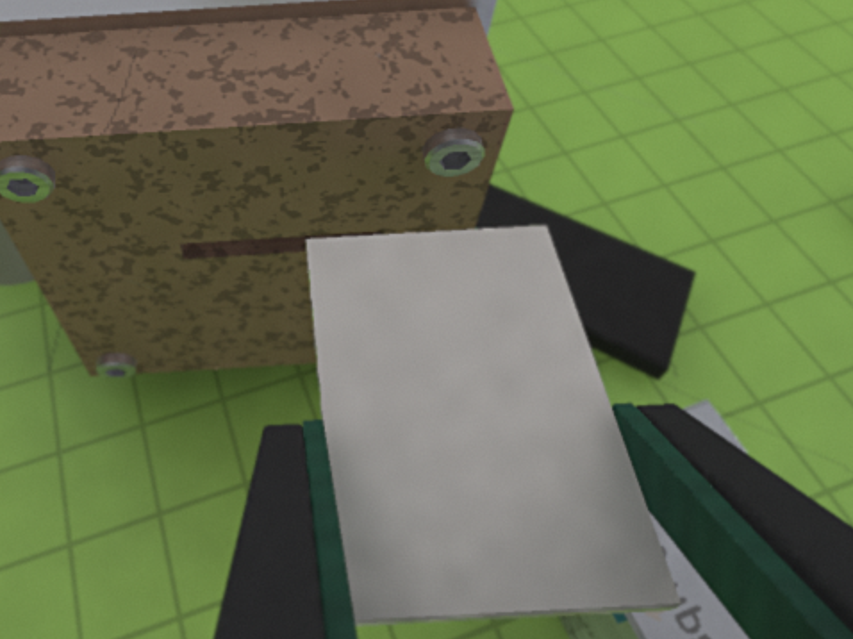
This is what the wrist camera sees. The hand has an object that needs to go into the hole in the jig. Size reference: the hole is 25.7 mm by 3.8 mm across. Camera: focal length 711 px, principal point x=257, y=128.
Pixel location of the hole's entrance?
x=282, y=245
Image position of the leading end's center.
x=424, y=236
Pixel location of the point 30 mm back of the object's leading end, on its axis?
x=501, y=584
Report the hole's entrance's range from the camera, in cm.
9.1 cm
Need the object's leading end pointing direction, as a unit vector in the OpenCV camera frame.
[-0.04, -0.76, 0.65]
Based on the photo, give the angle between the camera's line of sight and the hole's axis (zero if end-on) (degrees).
58°
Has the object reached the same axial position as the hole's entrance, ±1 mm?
No
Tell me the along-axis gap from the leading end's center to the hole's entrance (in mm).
9.5 mm
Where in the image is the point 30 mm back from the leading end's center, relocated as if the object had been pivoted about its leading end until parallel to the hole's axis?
x=503, y=584
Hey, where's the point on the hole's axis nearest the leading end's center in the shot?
x=287, y=314
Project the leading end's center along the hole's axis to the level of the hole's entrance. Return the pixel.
x=407, y=163
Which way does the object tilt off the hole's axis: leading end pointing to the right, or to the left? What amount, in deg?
0°
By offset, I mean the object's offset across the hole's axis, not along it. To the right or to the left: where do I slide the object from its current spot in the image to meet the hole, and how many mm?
To the left, 15.9 mm
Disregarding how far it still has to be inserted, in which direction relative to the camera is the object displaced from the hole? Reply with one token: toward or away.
toward
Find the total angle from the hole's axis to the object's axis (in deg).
0°
